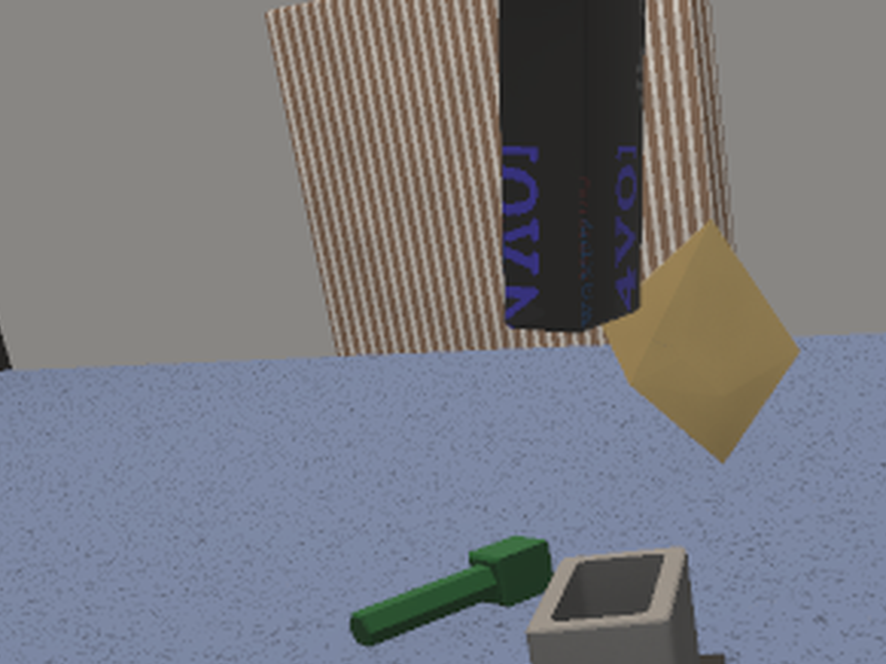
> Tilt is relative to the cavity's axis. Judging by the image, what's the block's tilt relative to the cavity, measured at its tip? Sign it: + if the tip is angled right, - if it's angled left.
-8°

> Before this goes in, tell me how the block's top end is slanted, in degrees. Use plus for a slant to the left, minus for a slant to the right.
-8°

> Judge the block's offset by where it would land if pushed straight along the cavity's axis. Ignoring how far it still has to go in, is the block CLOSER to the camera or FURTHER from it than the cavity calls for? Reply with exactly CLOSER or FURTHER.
FURTHER

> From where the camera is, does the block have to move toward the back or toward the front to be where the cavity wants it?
front

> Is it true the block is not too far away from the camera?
No
